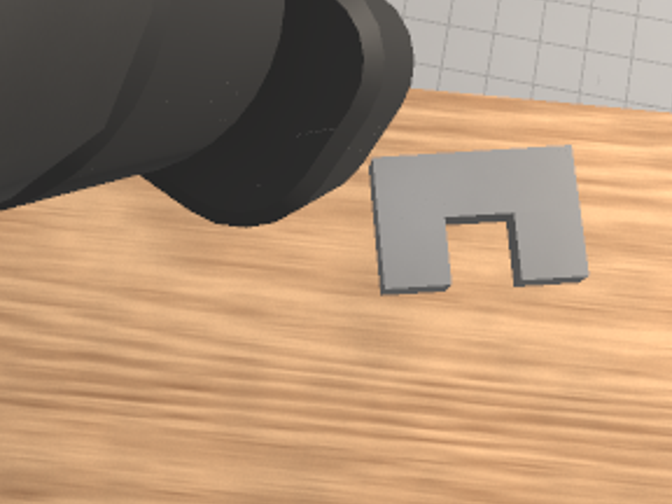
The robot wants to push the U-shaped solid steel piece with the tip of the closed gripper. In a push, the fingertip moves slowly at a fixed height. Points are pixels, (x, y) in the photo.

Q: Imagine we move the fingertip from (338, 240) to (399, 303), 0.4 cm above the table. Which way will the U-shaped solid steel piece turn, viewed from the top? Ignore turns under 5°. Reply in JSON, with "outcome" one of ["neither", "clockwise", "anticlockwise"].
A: {"outcome": "anticlockwise"}
